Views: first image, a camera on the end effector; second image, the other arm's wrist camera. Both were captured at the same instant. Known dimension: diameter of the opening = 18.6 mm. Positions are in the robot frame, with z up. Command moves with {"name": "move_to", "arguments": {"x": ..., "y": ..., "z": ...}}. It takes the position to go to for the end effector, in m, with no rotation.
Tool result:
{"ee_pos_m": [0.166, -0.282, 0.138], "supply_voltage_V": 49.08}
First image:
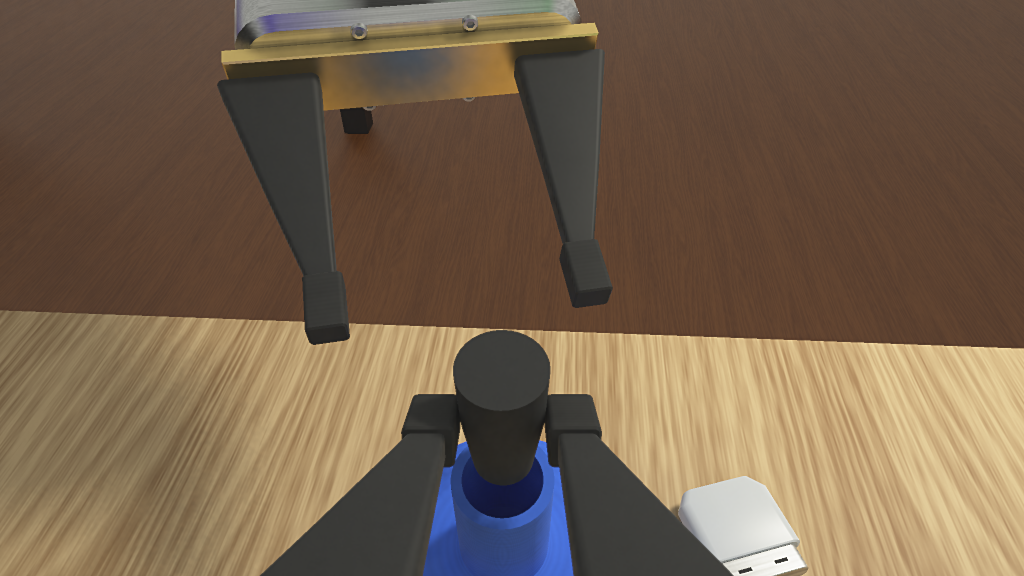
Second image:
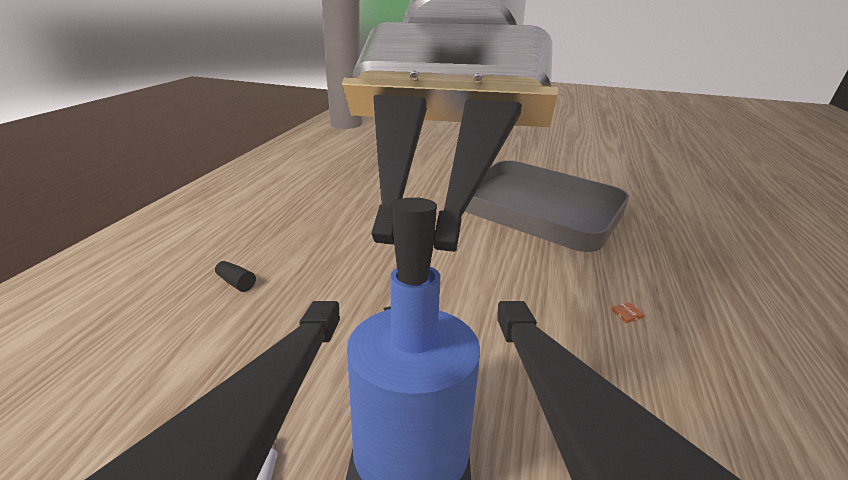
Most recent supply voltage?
49.08 V
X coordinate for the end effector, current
0.166 m
